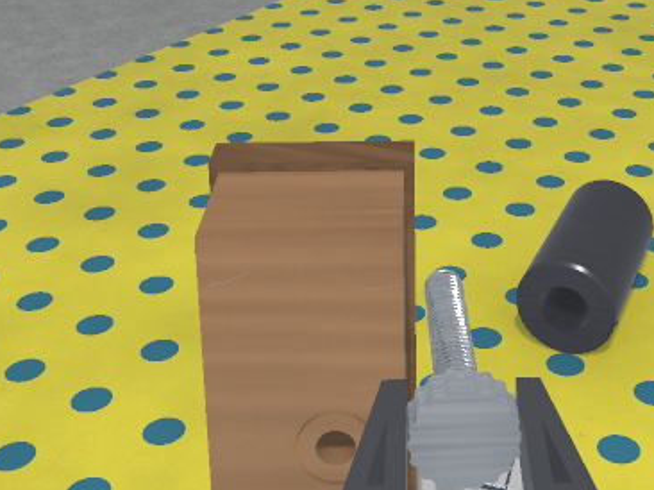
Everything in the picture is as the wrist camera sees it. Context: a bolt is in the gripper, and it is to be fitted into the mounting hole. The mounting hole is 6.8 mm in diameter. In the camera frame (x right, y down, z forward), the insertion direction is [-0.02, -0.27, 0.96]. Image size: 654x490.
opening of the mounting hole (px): (335, 448)
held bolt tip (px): (443, 285)
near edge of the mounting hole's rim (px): (336, 430)
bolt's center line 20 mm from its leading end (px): (454, 363)

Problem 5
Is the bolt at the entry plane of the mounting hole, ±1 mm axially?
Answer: no
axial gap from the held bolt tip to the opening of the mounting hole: 8.1 mm
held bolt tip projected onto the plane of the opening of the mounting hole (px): (441, 258)

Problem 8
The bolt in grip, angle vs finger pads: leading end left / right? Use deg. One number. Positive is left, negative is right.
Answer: 3

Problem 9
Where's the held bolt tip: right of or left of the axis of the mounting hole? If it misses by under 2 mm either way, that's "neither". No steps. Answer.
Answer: right

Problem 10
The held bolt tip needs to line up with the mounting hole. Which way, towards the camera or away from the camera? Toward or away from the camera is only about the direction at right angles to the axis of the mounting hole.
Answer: away

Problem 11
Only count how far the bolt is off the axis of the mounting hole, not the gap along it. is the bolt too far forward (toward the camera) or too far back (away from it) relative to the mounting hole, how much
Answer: too far forward, 36.0 mm

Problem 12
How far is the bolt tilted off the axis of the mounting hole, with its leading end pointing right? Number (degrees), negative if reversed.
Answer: -3

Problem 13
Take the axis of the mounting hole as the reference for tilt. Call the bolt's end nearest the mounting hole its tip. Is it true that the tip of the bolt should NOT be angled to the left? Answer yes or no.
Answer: yes
